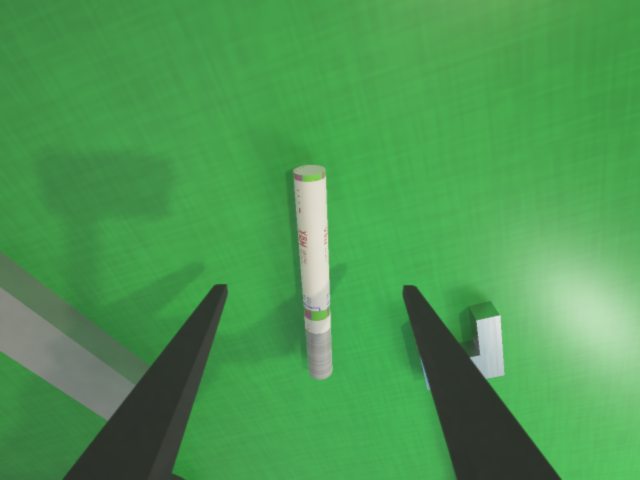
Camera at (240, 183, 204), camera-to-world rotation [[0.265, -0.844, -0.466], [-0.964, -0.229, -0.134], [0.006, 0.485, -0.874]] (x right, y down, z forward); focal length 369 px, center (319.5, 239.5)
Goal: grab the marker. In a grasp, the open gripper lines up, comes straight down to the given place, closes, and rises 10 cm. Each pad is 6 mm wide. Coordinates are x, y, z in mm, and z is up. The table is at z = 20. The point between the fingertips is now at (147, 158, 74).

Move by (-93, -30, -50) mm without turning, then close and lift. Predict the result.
It's held firmly, and lifts cleanly.

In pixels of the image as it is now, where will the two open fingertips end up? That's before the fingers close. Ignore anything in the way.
(267, 360) and (379, 361)

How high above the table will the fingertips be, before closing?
4 mm
